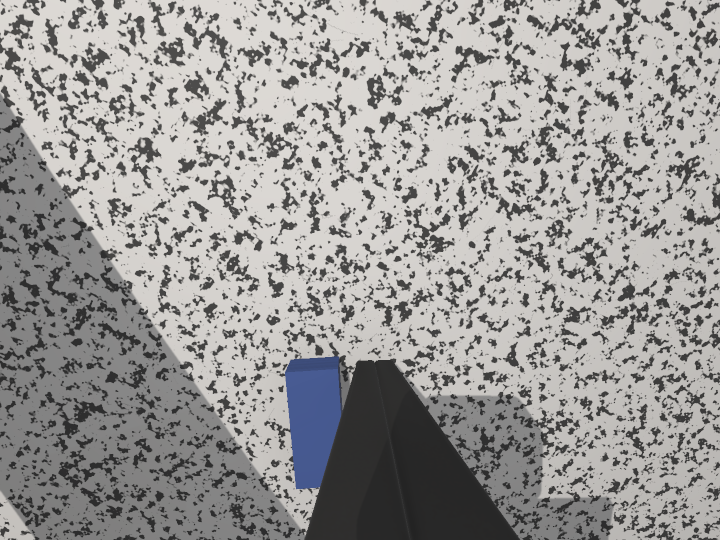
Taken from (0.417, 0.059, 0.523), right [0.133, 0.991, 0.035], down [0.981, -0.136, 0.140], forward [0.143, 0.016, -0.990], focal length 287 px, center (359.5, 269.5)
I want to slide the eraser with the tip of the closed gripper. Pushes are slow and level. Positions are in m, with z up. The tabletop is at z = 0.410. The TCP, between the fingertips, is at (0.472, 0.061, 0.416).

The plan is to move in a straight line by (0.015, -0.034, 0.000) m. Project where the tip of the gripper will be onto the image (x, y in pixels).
(295, 413)

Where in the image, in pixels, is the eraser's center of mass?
(317, 421)

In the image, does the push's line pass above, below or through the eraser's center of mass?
Above it

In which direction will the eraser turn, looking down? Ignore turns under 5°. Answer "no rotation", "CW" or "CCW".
CCW
